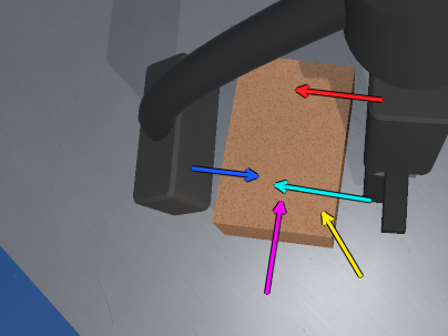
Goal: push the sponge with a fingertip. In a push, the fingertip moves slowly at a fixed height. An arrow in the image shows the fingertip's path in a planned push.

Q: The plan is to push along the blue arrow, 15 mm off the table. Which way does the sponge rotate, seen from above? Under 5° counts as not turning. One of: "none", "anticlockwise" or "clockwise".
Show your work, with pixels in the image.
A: The push goes from (192, 168) to (255, 176).
In the image, it goes mostly right.
The center of mass is at (288, 152).
The push's line passes below the center of mass.
Pushing right, below the center of mass, turns it counterclockwise.
Answer: anticlockwise
